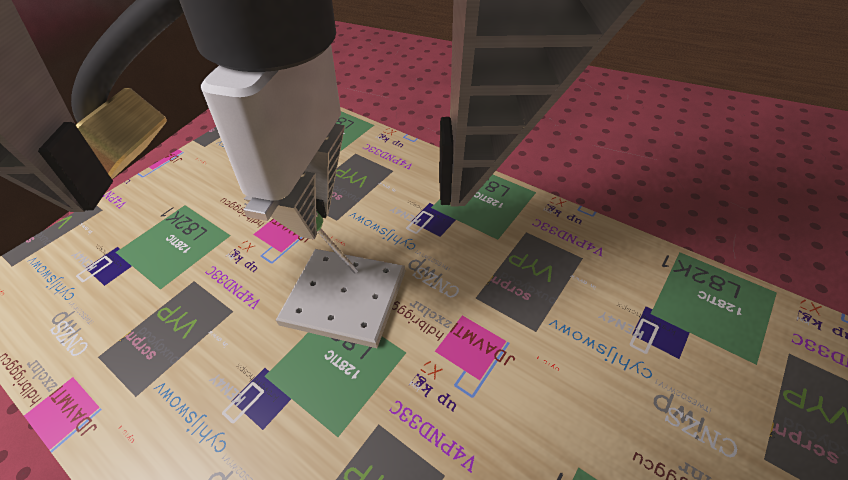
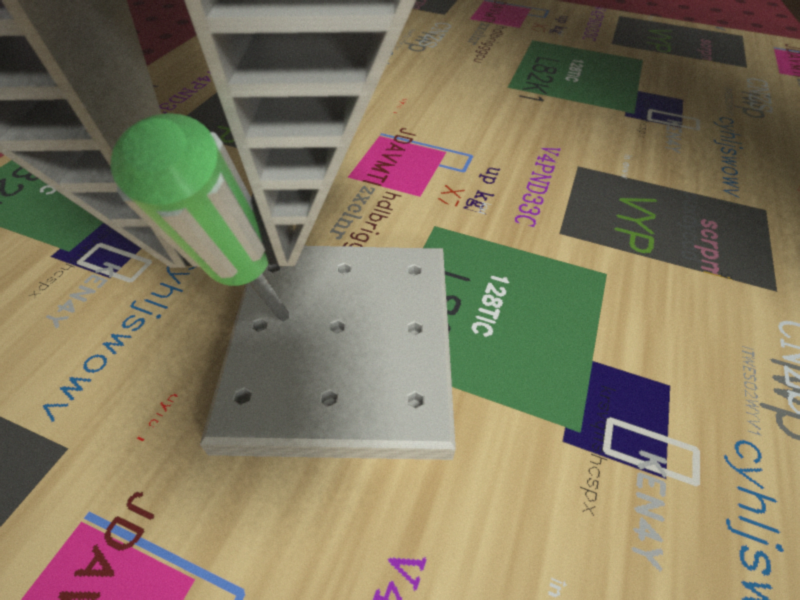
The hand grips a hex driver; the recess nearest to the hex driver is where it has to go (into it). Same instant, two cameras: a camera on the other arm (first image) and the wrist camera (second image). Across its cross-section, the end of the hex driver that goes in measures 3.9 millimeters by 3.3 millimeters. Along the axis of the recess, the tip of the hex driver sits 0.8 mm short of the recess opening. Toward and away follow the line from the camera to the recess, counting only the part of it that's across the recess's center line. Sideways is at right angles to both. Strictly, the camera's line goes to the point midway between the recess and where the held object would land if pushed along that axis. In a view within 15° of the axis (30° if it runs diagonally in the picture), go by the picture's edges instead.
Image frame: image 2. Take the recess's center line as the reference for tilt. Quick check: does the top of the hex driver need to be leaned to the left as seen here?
No.
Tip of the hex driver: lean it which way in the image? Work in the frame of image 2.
Left
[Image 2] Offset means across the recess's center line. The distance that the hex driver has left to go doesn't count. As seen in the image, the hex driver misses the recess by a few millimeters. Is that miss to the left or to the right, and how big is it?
To the right, 7.5 mm
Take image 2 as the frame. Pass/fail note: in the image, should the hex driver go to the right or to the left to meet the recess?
To the left
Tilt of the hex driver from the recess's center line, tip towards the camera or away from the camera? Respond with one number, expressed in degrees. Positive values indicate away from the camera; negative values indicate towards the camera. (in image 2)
22.3
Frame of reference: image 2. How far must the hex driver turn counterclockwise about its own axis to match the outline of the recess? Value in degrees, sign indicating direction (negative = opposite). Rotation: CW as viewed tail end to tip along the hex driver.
-1.4
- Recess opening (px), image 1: (355, 264)
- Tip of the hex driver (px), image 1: (355, 271)
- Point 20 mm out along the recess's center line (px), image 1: (351, 247)
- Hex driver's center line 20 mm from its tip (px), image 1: (341, 254)
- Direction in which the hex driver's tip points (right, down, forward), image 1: [0.43, 0.64, 0.63]
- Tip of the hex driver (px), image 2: (283, 315)
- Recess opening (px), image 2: (259, 324)
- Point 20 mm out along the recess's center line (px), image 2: (244, 280)
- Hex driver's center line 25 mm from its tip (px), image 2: (265, 291)
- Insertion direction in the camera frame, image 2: [-0.02, 0.63, 0.77]
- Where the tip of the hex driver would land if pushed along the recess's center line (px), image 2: (284, 317)
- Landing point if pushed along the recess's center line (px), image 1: (356, 272)
